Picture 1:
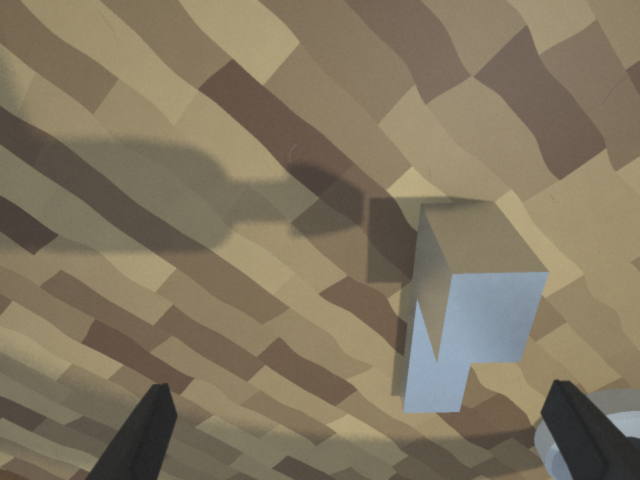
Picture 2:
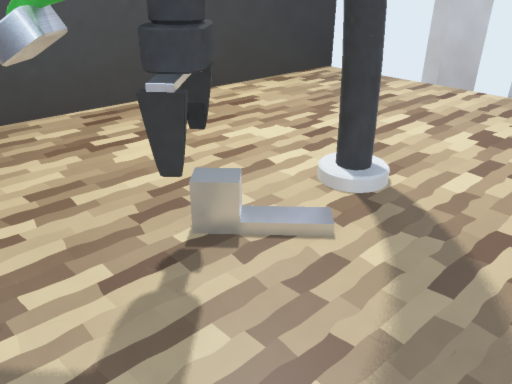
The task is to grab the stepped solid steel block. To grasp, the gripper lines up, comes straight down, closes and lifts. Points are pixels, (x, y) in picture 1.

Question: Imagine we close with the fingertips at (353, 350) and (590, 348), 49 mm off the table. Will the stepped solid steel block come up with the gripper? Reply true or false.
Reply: true
